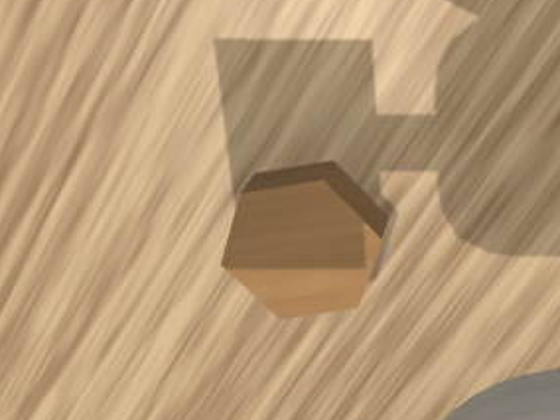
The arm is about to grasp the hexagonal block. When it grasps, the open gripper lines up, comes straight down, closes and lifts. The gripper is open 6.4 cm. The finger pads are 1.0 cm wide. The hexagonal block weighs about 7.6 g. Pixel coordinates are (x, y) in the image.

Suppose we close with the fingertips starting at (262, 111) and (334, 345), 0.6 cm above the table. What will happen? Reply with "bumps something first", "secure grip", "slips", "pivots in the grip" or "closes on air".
secure grip
